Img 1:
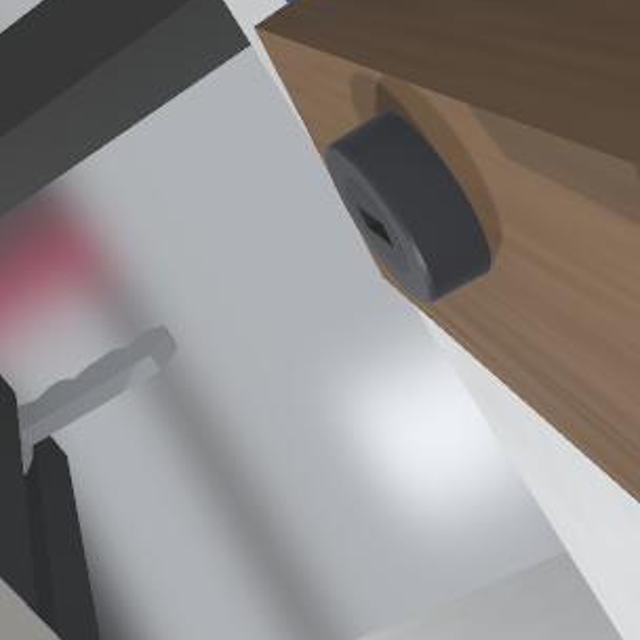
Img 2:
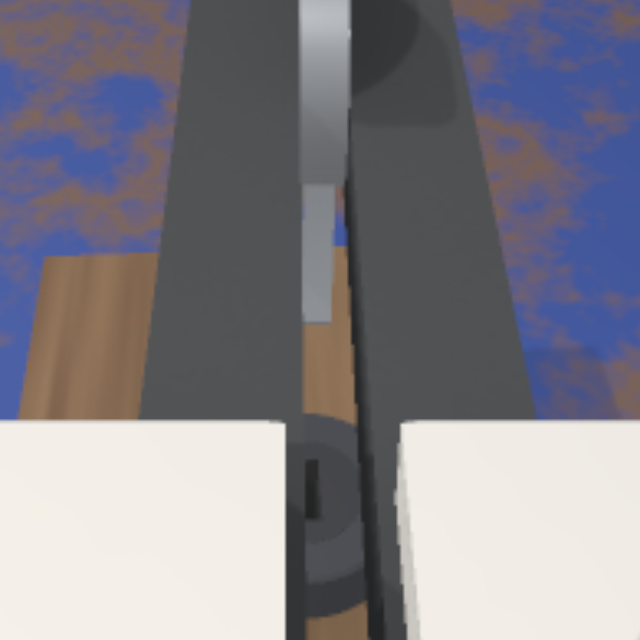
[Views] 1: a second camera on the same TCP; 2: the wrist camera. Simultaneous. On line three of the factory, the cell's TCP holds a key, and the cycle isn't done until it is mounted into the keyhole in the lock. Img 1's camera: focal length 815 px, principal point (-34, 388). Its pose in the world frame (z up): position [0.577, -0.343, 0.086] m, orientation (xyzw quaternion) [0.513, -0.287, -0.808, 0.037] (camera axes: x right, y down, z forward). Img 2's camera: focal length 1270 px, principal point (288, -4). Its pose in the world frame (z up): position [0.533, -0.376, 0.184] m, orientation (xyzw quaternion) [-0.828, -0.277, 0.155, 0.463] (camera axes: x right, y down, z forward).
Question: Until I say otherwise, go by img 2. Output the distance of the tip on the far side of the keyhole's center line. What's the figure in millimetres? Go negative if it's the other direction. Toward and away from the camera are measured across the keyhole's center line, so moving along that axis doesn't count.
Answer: 0.1
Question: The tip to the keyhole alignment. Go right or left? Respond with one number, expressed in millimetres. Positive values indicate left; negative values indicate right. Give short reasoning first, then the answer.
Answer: Tip at (315, 317), keyhole at (304, 490)
Gap along the axis ≈ 25.5 mm
Pushed straight in, it lands at (313, 489)
Its miss has a component of 8.6 px right
Scale that way ≈ 9.36 px/mm
Offset = 8.6 / 9.36 = 0.9 mm
Answer: 0.9
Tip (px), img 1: (170, 336)
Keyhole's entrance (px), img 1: (375, 225)
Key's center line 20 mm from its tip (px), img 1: (34, 417)
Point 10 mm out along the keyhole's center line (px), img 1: (292, 273)
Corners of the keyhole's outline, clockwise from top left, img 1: (356, 203), (383, 224), (395, 248), (367, 226)
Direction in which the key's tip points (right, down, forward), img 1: [0.81, -0.51, -0.29]
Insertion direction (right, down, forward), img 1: [0.81, -0.50, -0.31]
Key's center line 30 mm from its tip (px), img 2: (321, 63)
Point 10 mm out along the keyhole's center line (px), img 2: (305, 426)
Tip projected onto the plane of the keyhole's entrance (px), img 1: (371, 218)
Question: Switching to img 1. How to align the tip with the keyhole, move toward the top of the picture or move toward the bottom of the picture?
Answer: Down
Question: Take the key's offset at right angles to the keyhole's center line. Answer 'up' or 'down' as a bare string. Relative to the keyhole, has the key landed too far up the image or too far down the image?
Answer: up
